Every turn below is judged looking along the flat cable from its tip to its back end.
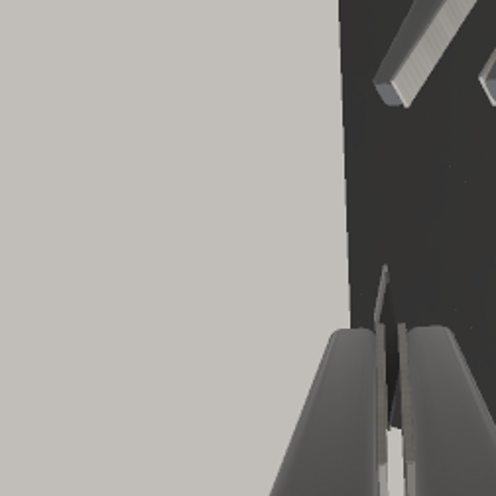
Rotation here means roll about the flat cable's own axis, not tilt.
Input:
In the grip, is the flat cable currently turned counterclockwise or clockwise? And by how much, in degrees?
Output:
Counterclockwise, 12.1°
